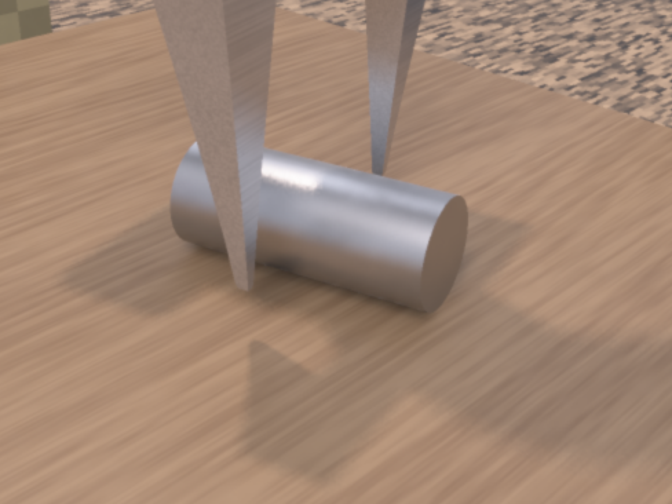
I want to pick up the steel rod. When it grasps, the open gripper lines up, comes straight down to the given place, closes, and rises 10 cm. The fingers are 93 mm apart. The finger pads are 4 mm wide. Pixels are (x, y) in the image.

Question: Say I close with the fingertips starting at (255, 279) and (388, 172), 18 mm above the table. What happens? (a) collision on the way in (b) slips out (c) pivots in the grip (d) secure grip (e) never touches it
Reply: d
